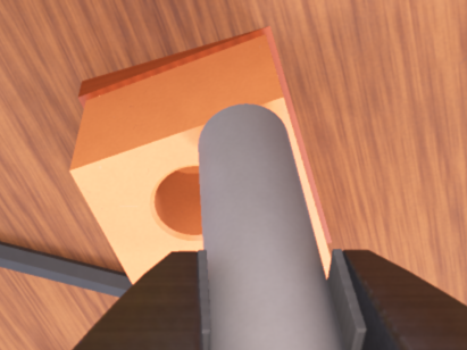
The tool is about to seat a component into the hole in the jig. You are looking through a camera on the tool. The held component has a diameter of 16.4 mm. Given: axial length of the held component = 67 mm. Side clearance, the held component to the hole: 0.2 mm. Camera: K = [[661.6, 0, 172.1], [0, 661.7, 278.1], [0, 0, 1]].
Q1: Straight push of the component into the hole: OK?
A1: Not yet. Move the component 0.0100 m left and 0.0150 m away from the camera. Then guide it straight in.
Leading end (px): (243, 145)
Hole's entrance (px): (195, 204)
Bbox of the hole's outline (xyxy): [154, 168, 236, 237]
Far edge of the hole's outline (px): (199, 237)
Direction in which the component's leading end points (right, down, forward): [0.00, -0.66, 0.76]
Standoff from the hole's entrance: 0.0052 m
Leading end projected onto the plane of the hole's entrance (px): (241, 131)
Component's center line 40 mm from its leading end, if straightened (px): (266, 293)
